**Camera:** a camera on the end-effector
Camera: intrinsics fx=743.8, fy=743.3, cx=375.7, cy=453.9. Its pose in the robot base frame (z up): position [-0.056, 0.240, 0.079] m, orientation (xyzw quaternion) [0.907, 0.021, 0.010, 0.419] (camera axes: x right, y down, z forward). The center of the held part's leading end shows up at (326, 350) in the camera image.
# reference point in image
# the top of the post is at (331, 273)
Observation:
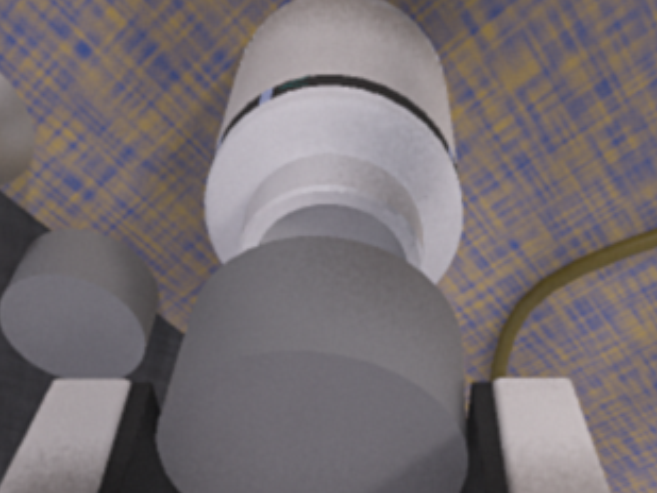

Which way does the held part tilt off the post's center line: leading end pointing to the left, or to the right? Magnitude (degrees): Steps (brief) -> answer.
Leading end at (326, 350)
10 mm back along its center line: (320, 406)
If it were straight, that would be at (323, 405)
The difference has a component of 3.1 px to the left
At about 8.19 px/mm, that's 3.1 / 8.19 = 0.4 mm
Its rear end leans asin(0.4 / 10) = 2° that way, so its leading end points to the right
Answer: Right, 2°
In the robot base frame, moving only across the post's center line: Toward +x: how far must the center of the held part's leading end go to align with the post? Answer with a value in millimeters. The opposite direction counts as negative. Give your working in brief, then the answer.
Move to the right ≈ 0.0 mm, along [1.00, -0.05, 0.00]
Move further from the camera ≈ 10.0 mm, along [-0.05, -1.00, 0.00]
x: 0.0 × 1.0 + 10.0 × -0.05 = -0.5 mm
Answer: -0.5
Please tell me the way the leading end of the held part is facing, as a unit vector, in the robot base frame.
[0.04, 0.02, -1.00]
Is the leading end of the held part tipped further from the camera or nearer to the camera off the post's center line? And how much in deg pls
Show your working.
If it were straight, the held part would be seen about 42° from end-on
It's seen about 43° from end-on
Its rear end leans 43 - 42 = 1° further from the camera, so its leading end points nearer to the camera
Answer: Nearer, 1°
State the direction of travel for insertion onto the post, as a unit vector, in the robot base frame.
[0.00, 0.00, -1.00]
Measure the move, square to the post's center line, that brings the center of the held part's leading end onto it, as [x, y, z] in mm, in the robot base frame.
[-0.6, -10.0, 0.0]
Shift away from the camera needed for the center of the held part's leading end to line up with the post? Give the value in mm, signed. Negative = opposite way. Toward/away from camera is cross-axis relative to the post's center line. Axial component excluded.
10.0
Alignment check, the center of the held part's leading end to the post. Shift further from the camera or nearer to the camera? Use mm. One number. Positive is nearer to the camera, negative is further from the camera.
-10.0
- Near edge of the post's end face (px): (336, 191)
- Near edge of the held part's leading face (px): (333, 235)
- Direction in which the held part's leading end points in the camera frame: [0.04, -0.77, 0.63]
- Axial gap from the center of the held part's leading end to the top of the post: 30.4 mm
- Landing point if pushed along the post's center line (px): (334, 220)
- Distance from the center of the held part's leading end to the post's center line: 10.0 mm
